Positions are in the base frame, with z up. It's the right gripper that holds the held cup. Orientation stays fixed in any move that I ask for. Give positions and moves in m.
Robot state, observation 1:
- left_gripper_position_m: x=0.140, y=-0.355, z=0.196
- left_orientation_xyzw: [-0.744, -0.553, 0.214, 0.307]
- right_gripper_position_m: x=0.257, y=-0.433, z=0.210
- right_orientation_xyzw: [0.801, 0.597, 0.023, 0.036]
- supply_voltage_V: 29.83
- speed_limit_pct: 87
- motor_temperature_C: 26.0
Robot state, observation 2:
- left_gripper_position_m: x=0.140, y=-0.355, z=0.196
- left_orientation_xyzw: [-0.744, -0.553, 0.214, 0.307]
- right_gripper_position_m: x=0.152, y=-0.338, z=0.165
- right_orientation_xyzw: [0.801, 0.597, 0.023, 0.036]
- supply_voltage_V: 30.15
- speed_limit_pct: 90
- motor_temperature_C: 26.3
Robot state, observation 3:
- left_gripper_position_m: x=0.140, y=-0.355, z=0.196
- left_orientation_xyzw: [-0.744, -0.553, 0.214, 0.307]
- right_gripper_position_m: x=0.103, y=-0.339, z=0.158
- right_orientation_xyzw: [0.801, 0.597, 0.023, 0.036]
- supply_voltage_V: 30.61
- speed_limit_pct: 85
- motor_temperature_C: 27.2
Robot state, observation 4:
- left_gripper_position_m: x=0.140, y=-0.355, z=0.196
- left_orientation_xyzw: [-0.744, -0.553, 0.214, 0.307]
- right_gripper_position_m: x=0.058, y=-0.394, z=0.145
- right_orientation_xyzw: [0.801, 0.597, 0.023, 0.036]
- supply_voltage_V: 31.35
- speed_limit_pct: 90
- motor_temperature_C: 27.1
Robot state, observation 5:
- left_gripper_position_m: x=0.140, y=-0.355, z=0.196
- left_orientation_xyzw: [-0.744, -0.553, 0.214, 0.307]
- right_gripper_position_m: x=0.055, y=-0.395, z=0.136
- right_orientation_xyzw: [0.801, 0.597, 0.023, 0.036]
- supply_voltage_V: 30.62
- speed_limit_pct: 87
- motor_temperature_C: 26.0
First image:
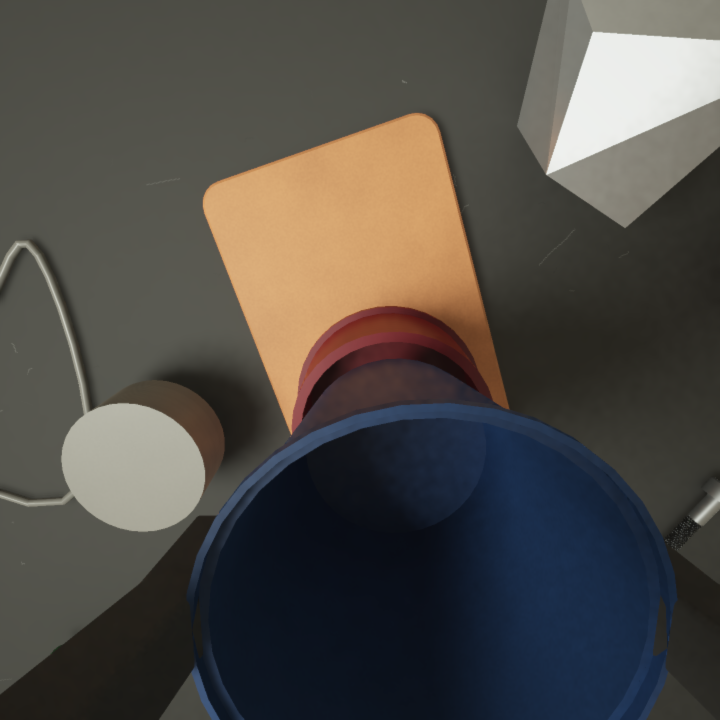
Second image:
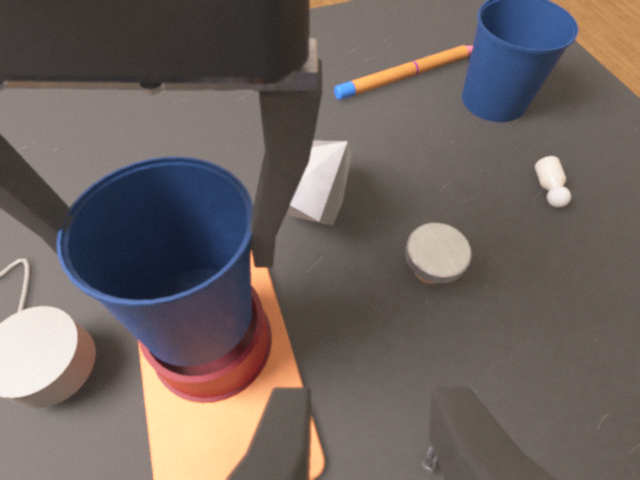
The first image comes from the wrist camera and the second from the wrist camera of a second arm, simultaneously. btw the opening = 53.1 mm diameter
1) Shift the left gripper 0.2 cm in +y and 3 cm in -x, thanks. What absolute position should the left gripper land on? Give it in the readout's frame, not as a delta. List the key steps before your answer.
Now at x=0.140, y=-0.355, z=0.196
Move by x=-0.030, y=0.002, z=0.000
x: 0.140 - 0.030 = 0.110
y: -0.355 + 0.002 = -0.353
z: 0.196 + 0.000 = 0.196
Final answer: x=0.110, y=-0.353, z=0.196

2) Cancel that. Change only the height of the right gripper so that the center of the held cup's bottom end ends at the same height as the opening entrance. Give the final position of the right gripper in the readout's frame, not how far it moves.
x=0.055, y=-0.395, z=0.126

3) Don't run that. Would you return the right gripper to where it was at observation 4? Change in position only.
x=0.003, y=0.001, z=0.009
